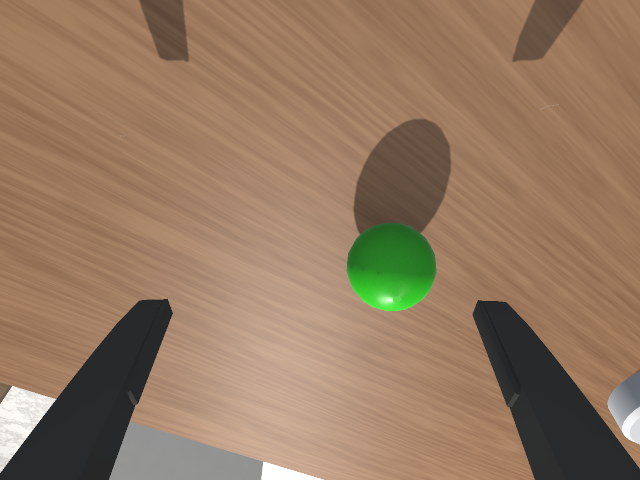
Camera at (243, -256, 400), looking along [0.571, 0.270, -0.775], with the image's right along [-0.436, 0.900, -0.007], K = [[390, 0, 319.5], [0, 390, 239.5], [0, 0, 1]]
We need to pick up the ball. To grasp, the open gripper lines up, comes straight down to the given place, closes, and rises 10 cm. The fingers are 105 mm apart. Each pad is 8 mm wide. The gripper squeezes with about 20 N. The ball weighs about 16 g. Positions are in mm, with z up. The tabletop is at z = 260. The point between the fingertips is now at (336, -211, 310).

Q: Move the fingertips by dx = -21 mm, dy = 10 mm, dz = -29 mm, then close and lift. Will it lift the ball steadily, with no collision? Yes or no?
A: No

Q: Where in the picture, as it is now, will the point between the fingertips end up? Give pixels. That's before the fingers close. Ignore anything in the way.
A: (369, 223)

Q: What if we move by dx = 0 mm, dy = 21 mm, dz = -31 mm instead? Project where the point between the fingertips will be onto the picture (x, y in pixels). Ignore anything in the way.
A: (368, 265)

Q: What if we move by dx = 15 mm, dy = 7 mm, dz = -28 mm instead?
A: (321, 283)
